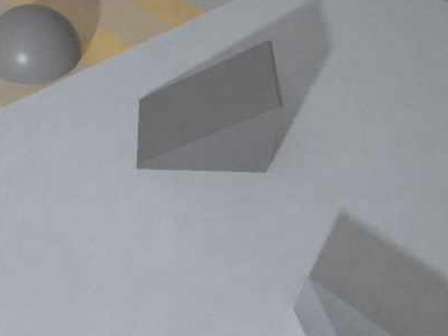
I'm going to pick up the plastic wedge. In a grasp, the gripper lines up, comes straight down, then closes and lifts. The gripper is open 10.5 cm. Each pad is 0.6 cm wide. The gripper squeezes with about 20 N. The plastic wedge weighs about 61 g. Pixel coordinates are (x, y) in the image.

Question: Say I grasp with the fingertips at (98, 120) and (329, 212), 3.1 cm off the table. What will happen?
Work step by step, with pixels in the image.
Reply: Way in: clear.
Between the pads: nothing. They close 2.3 cm to the side of it.
Answer: The fingers miss it, and close on air.
